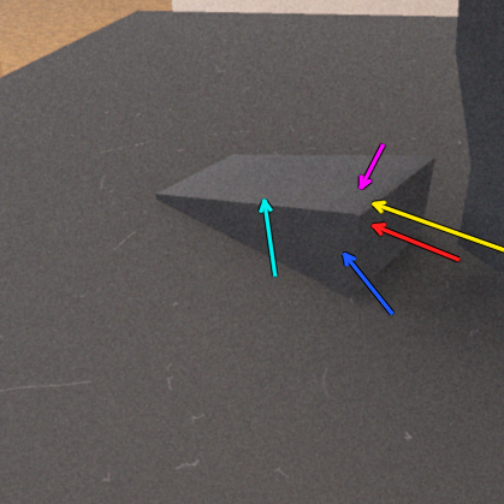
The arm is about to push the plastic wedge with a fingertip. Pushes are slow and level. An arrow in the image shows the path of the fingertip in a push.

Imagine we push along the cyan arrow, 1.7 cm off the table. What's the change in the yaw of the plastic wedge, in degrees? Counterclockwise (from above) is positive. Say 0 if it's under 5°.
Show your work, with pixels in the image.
The push goes from (275, 275) to (264, 201).
In the image, it goes mostly up.
The center of mass is at (307, 203). Projected to the push's height, it's at (308, 190).
The push's line passes left of the center of mass.
Pushing up, left of the center of mass, turns it clockwise.
Answer: -20
